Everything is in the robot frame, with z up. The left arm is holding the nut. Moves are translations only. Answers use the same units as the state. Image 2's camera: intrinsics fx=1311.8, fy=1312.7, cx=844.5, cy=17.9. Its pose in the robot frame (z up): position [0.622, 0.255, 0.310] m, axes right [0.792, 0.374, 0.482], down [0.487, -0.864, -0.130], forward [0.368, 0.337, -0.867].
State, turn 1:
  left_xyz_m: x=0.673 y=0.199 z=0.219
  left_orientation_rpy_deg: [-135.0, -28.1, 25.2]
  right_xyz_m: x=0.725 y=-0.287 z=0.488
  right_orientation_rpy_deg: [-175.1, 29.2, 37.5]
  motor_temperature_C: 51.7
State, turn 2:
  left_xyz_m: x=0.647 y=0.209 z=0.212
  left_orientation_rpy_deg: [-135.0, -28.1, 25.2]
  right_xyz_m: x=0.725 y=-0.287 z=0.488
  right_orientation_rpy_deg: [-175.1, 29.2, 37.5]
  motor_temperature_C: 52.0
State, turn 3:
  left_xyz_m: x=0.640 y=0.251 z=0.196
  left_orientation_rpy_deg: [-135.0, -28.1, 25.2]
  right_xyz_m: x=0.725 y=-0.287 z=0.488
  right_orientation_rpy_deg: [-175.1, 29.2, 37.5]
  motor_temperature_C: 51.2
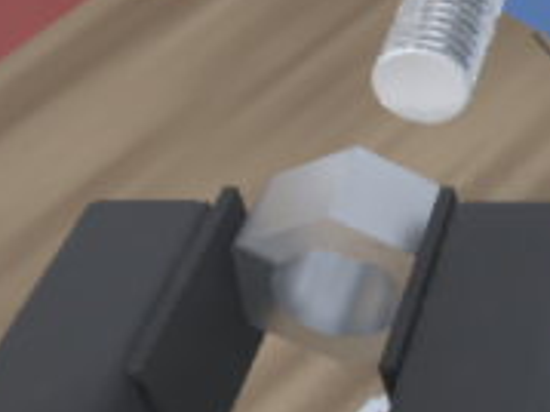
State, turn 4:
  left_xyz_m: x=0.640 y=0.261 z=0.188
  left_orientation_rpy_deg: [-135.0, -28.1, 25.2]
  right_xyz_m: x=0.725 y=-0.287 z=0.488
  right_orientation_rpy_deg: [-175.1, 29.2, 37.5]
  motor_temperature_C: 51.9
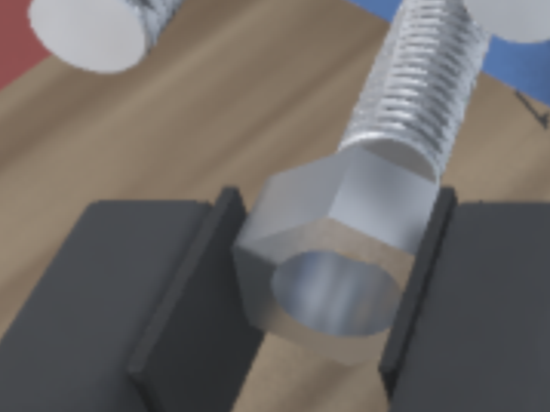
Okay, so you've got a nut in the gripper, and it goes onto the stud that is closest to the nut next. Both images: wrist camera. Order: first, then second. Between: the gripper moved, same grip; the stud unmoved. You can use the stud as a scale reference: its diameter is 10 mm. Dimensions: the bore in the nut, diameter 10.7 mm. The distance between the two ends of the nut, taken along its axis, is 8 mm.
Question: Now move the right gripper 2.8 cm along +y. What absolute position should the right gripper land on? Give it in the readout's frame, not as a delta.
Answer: x=0.725 y=-0.259 z=0.488
